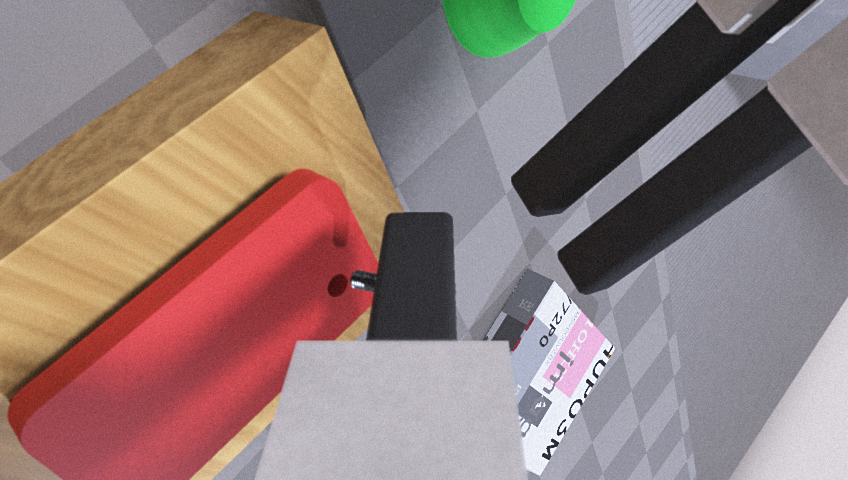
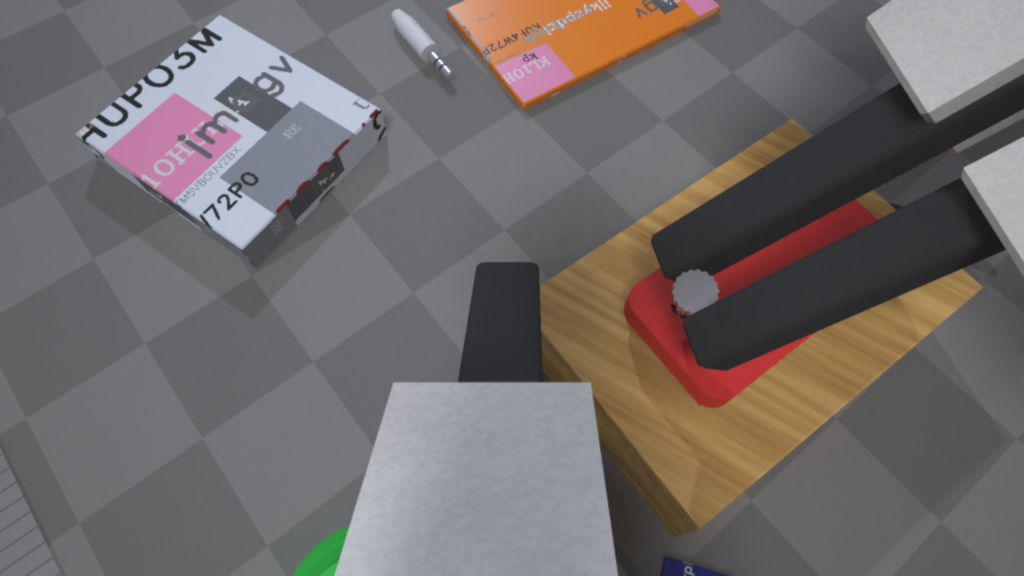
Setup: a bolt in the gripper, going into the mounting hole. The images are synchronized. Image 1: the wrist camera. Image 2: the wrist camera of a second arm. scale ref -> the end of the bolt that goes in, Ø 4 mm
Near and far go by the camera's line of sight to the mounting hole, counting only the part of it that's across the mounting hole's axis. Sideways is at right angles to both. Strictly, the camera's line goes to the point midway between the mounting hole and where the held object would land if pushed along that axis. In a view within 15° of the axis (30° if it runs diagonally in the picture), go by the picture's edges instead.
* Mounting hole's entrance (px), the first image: [337, 285]
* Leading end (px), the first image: [356, 279]
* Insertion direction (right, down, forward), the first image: [-0.68, -0.33, 0.66]
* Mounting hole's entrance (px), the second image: [681, 306]
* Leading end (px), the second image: [685, 311]
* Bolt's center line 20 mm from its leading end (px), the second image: [694, 293]
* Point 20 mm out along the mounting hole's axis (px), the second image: [704, 271]
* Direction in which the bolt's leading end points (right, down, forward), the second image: [0.15, 0.23, 0.96]
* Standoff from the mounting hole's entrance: 4.7 mm
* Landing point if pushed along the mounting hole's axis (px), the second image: [680, 318]
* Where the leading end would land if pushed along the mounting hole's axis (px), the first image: [342, 270]
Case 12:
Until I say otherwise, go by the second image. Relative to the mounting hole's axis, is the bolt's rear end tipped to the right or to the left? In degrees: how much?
Left, 10 deg
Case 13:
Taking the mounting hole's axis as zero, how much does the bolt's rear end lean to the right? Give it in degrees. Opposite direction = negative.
-10
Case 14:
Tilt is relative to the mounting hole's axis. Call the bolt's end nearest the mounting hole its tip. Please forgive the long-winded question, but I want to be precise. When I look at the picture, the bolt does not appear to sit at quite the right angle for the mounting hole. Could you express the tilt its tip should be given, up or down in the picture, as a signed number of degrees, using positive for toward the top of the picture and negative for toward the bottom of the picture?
-11°
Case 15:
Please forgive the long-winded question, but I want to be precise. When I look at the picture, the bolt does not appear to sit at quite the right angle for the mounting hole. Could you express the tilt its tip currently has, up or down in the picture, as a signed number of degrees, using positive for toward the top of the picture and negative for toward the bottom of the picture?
+11°
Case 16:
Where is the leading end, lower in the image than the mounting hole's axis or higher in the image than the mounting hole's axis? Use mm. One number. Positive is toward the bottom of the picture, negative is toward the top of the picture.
3.3
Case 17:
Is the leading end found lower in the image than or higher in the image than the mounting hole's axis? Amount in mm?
Lower, 3.3 mm
